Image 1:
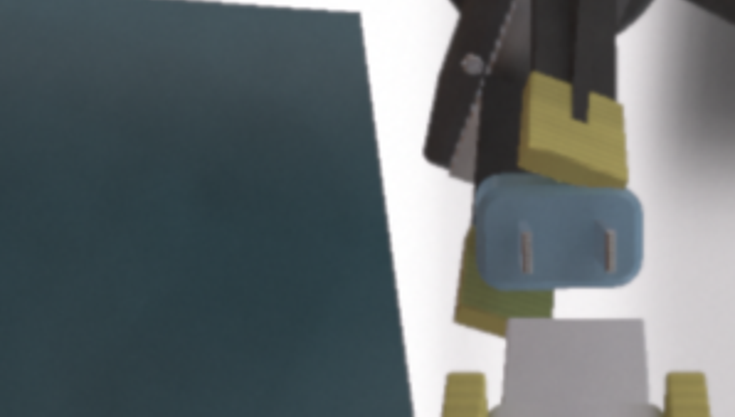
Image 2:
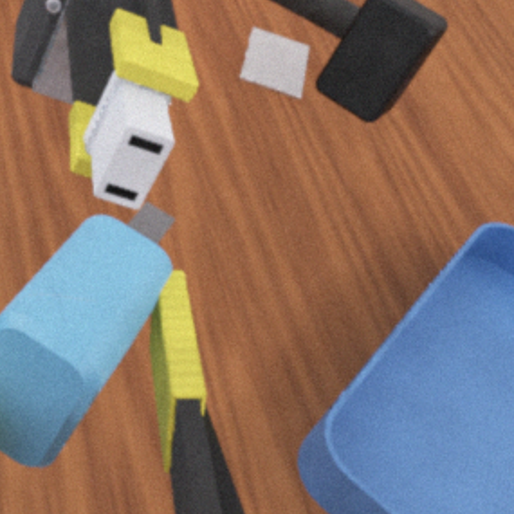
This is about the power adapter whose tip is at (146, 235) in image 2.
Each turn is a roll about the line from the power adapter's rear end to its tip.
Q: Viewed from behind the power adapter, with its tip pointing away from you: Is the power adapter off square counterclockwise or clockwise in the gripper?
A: Clockwise
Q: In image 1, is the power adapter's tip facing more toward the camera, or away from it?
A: Toward
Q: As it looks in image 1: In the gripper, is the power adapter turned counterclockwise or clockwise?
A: Counterclockwise
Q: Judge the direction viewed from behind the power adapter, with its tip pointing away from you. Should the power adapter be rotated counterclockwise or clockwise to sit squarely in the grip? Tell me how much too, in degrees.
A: 22° counterclockwise
